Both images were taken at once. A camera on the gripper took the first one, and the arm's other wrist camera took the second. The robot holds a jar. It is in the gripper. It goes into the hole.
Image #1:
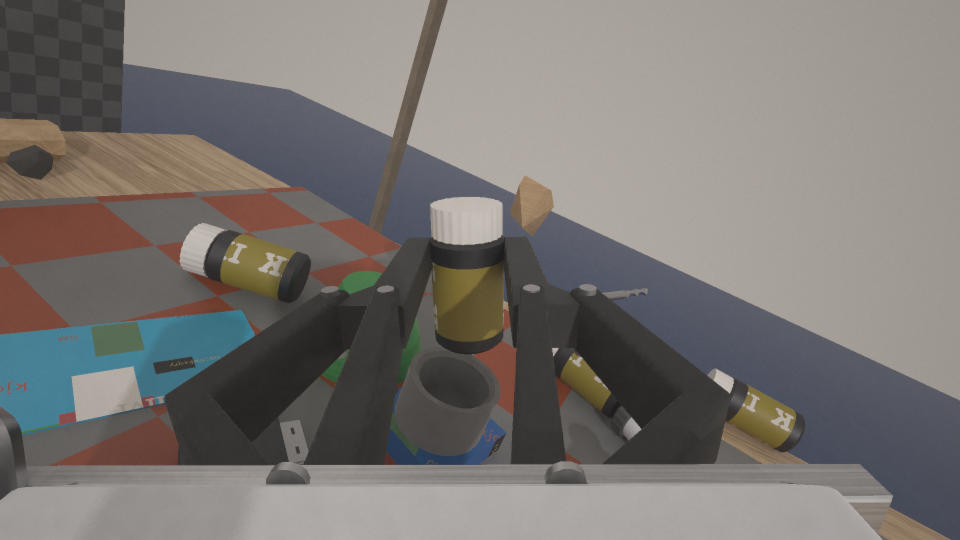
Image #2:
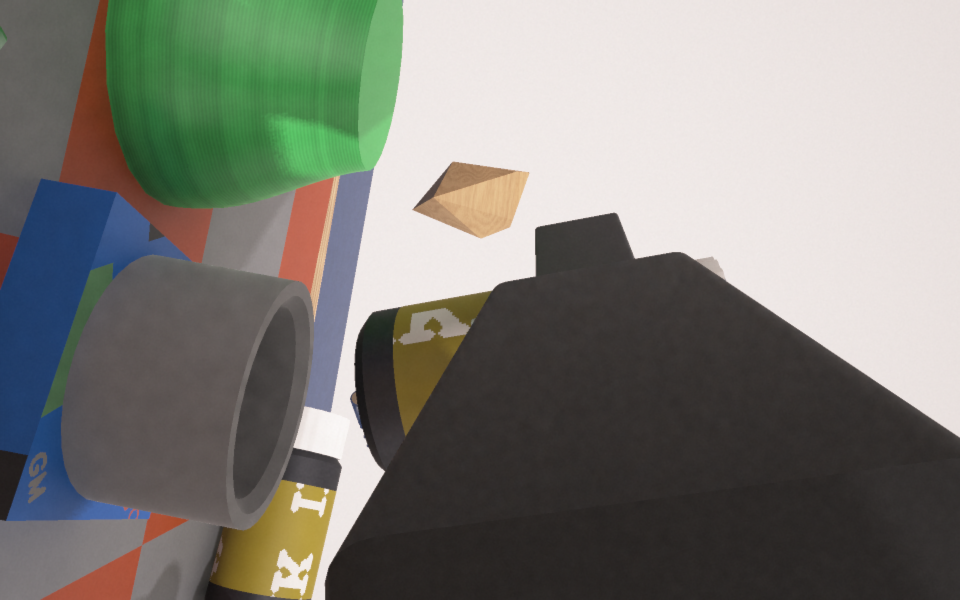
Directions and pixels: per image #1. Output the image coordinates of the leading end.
(469, 338)
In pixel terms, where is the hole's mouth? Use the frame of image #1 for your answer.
(456, 377)
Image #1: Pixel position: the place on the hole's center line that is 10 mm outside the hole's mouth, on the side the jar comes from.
(463, 359)
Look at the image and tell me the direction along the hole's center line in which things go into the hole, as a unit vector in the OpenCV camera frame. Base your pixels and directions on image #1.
[-0.34, 0.86, 0.38]
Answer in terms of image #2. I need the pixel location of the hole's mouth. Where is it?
(276, 403)
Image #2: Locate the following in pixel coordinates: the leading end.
(378, 396)
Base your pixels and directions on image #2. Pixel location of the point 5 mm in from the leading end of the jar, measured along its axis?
(406, 392)
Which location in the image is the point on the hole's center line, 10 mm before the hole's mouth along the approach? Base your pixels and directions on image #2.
(335, 414)
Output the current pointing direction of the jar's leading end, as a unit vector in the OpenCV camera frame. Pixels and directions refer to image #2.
[-0.98, 0.17, 0.13]
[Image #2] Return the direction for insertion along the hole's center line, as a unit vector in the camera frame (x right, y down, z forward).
[-0.98, -0.18, 0.03]
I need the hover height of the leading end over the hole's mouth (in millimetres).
15.4 mm
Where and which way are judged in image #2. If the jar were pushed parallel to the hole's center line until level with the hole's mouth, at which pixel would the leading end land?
(291, 380)
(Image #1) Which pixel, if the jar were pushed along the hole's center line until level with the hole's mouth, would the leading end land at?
(458, 366)
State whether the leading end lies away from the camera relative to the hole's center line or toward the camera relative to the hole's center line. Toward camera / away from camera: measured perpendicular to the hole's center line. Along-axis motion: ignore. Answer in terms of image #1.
Away
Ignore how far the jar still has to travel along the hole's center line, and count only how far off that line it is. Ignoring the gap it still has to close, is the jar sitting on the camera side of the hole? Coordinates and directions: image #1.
No
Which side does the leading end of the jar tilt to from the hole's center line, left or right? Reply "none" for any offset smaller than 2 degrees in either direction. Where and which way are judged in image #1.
Right
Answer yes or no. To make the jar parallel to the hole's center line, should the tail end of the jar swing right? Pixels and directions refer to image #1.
Yes
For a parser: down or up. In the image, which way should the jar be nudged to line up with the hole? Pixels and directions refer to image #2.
down
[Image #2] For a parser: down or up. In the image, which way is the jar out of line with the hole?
up
